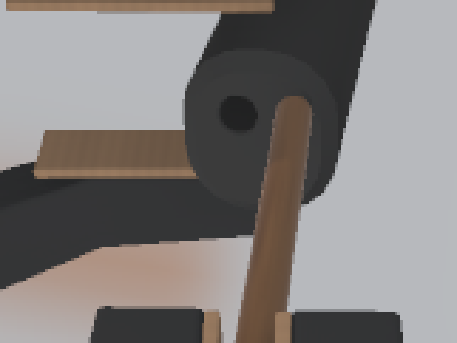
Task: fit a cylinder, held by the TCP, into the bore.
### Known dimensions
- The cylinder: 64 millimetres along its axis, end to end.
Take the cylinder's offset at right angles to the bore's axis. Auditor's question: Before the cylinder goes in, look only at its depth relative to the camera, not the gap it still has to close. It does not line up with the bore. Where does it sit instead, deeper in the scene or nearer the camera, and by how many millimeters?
Nearer the camera, 3.9 mm
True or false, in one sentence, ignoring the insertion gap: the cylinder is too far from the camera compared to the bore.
False, it is not too far from the camera.
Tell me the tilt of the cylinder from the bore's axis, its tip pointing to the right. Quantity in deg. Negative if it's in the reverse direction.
-4
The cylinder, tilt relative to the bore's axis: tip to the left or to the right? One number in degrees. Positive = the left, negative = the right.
+4
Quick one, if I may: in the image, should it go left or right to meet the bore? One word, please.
left
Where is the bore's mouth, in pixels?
[238, 115]
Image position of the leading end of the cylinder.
[294, 111]
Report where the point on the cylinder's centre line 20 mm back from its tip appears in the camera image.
[280, 201]
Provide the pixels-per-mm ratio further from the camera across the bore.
7.6
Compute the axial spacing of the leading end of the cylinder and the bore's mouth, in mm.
1.3
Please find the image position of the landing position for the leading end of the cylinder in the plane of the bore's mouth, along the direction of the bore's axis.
[296, 106]
